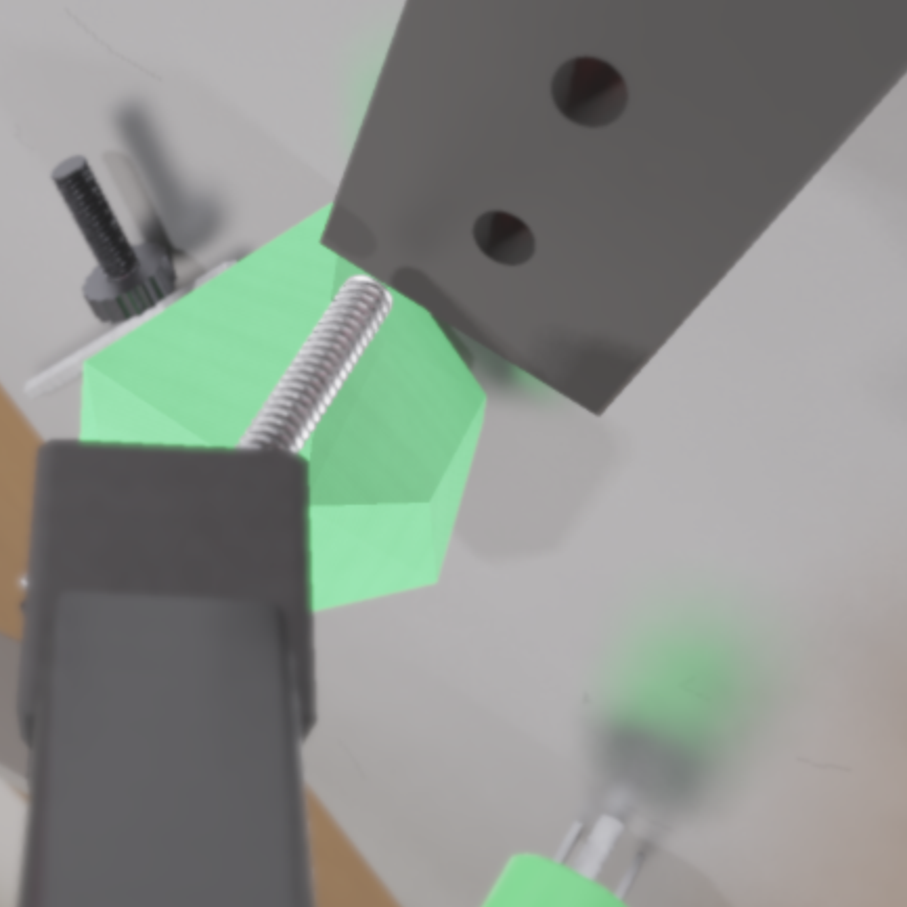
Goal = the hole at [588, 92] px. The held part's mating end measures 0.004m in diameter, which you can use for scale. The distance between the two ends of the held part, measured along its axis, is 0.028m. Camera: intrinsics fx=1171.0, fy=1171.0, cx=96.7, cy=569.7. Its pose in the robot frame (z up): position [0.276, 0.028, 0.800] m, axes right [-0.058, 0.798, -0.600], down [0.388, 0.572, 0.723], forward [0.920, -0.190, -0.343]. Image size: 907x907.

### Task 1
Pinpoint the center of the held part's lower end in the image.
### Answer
[369, 294]
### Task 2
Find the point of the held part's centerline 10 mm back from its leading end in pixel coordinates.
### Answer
[304, 393]
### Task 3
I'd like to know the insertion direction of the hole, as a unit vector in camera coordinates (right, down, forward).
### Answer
[0.60, -0.72, 0.34]
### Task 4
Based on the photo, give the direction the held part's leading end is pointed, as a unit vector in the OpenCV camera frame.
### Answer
[0.53, -0.77, 0.34]
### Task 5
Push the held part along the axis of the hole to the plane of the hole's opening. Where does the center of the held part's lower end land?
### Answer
[391, 266]
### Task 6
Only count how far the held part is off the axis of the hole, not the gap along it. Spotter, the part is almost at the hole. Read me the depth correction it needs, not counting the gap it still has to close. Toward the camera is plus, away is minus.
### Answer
+21 mm
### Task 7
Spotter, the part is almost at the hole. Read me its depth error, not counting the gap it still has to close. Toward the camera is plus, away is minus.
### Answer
-21 mm
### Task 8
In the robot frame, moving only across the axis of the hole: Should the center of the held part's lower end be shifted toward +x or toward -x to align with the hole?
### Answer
-x
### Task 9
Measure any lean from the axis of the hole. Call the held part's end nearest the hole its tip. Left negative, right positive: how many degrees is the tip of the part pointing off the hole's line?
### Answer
-5°
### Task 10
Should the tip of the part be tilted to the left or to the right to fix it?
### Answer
The tip should be tilted to the right.
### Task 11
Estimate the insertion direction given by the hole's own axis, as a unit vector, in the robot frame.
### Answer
[0.00, 0.00, -1.00]
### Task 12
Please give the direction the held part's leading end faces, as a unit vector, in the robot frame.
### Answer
[-0.01, -0.08, -1.00]
